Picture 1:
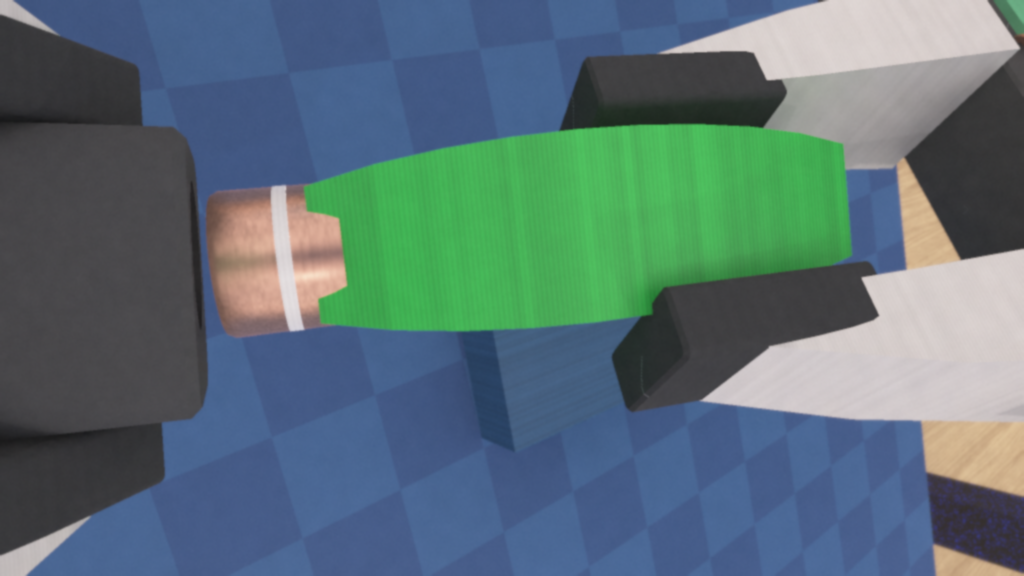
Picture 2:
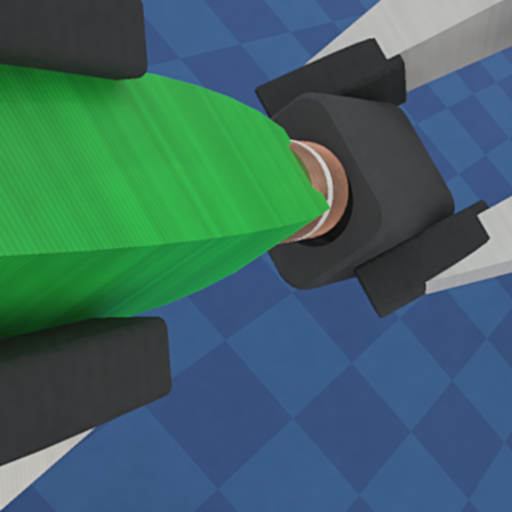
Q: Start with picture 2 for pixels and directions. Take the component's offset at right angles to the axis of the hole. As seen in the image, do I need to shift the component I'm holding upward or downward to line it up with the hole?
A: downward
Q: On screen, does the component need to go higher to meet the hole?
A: No
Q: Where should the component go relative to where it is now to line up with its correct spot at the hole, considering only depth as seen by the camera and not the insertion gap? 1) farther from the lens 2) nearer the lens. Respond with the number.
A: 1
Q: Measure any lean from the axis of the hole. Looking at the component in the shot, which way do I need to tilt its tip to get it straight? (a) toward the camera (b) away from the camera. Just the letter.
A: a
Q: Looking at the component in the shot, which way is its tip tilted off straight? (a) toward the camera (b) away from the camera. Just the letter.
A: b
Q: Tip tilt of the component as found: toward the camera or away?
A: As found, the tip is tilted 8° away from the camera.
